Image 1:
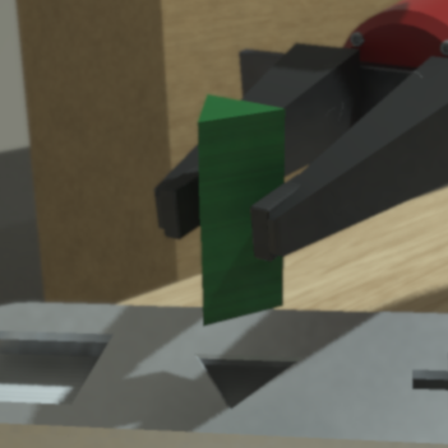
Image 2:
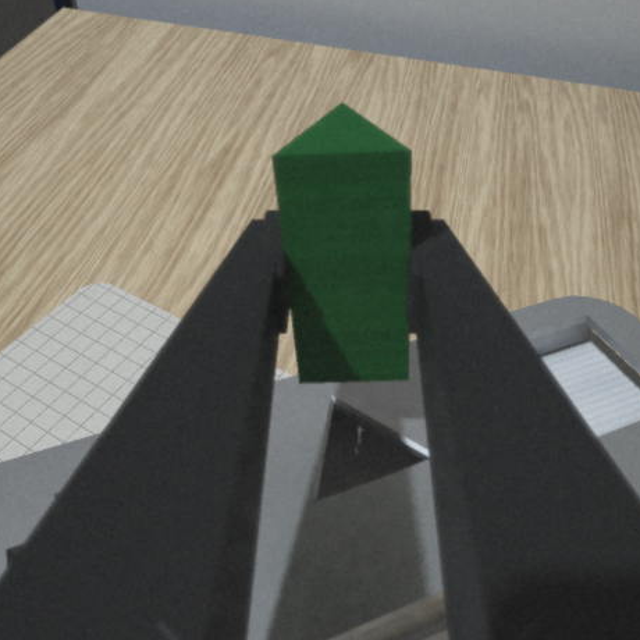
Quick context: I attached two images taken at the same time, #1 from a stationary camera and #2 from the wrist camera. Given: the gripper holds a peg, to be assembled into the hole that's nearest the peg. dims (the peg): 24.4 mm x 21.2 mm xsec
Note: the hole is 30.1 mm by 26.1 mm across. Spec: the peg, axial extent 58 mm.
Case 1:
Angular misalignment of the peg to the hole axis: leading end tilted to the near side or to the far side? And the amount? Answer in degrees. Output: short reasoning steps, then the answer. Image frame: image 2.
Leading end at (353, 359)
50 mm back along its center line: (343, 170)
If it were straight, that would be at (357, 167)
The difference has a component of 2.9 px to the near side
At about 2.54 px/mm, that's 2.9 / 2.54 = 1.1 mm
Its back end leans asin(1.1 / 50) = 1° that way, so its leading end points to the far side
=> far side, 1°
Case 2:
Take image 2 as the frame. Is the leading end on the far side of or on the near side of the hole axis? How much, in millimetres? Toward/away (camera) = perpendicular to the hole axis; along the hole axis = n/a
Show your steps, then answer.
Image 2: leading end at (353, 359), hole at (360, 448)
Image 1: leading end at (232, 305), hole at (242, 372)
Let g be the gap along the axis, d the offset away from image 2's camera, and s the offset to the right in image 2
s ≈ -2.2 mm
In image 2 it looks 19.8 mm out along the axis: 0.63 g + 0.78 d + 0.01 s = 19.8
In image 1 it looks 18.8 mm out along the axis: 0.85 g - 0.42 d + 0.32 s = 18.8
Solving: g = 25.4 mm, d = 4.9 mm
=> far side, 4.9 mm
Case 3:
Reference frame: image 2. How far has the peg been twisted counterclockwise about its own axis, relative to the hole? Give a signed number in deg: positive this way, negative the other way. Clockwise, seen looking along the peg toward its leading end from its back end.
-23
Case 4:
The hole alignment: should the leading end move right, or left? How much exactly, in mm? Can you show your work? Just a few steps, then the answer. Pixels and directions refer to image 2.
Leading end at (353, 359), hole at (360, 448)
Gap along the axis ≈ 25.4 mm
Pushed straight in, it lands at (352, 432)
Its miss has a component of 8.8 px left
Scale that way ≈ 4.02 px/mm
Offset = 8.8 / 4.02 = 2.2 mm
=> right, 2.2 mm
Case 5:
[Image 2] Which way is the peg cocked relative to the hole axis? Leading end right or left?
right
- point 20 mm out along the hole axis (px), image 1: (237, 312)
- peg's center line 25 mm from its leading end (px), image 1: (231, 223)
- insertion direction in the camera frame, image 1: [0.05, 0.93, 0.38]
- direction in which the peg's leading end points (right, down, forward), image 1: [-0.01, 0.92, 0.38]
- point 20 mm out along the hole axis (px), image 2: (362, 391)
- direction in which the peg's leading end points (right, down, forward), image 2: [0.04, 0.80, 0.59]
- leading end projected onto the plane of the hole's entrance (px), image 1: (238, 382)
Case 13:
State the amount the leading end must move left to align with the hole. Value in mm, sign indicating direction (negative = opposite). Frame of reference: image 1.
-1.3
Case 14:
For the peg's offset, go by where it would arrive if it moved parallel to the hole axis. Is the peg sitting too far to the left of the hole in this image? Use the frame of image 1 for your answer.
Yes
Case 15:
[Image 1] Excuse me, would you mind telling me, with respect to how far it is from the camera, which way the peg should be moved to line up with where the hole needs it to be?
Farther from the camera
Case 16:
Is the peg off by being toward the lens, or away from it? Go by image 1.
Toward the lens, 5.2 mm.
